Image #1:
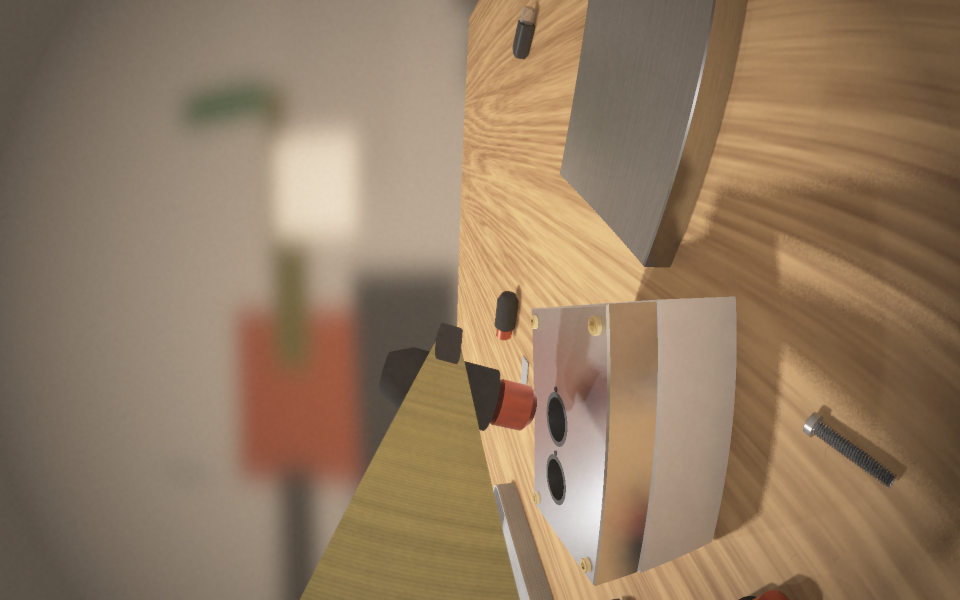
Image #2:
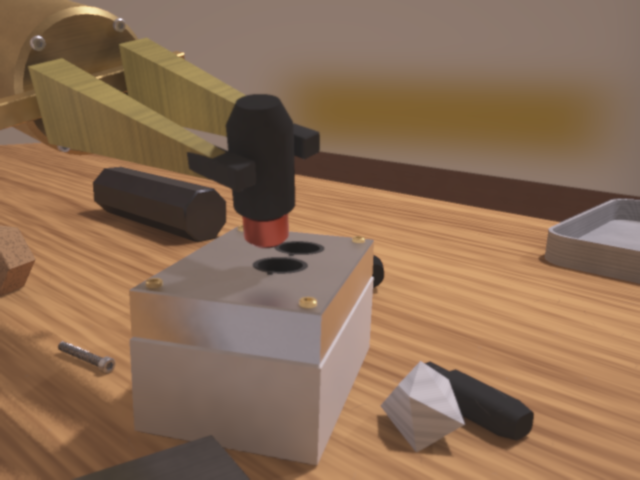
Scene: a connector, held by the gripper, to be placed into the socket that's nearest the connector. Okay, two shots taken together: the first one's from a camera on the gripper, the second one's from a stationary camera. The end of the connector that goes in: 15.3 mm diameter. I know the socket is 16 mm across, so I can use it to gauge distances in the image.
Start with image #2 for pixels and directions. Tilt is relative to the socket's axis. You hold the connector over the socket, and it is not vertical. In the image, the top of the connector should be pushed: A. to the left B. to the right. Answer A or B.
B
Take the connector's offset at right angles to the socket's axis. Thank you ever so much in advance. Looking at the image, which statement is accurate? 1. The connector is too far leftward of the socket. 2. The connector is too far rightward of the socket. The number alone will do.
1
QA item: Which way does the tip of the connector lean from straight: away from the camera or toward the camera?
The tip leans 18° away from the camera.
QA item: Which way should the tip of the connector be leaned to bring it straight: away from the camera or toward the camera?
The tip should be leaned 18° toward the camera.
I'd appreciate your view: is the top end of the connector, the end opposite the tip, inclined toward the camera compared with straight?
Yes
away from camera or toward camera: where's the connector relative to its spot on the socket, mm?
toward camera, 4.3 mm
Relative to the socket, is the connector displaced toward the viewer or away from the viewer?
Toward the viewer
